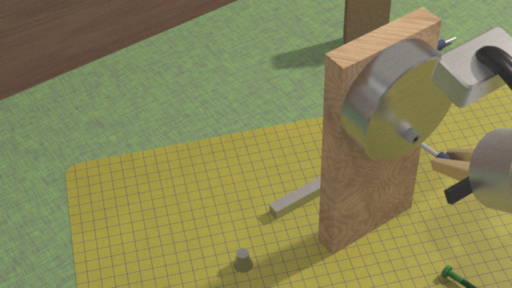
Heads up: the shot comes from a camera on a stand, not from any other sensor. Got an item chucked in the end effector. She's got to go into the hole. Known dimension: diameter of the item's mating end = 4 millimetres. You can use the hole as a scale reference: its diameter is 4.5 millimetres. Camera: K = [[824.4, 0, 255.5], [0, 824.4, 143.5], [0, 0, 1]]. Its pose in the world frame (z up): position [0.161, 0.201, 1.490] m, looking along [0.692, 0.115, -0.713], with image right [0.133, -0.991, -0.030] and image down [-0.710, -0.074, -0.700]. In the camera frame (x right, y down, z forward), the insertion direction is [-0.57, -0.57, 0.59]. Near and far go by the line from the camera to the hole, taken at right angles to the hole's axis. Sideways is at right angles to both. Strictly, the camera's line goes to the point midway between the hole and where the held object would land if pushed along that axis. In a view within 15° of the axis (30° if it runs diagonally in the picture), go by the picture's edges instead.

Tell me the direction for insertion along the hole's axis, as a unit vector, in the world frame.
[0.74, 0.67, 0.00]
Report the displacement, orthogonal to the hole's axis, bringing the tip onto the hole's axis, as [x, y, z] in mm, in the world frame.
[0.0, 0.0, 0.0]
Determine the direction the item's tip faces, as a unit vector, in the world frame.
[0.68, 0.74, 0.00]
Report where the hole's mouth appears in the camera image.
[415, 139]
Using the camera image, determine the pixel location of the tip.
[421, 144]
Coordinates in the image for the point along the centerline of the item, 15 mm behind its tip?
[436, 154]
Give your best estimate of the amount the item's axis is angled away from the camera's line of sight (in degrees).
66°
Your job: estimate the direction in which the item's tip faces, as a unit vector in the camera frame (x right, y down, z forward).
[-0.64, -0.54, 0.55]
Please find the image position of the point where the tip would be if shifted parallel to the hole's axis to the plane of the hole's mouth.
[415, 139]
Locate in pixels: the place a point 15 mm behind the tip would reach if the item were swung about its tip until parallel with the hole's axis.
[434, 155]
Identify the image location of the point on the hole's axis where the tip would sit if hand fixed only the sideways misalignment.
[421, 144]
